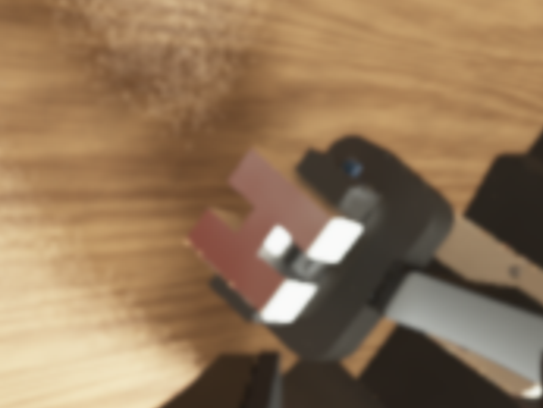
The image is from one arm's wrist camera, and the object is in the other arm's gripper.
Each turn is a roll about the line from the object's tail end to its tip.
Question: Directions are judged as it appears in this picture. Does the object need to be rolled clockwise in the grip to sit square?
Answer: No

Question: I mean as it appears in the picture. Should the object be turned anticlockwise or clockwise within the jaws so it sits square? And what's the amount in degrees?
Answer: 6° anticlockwise
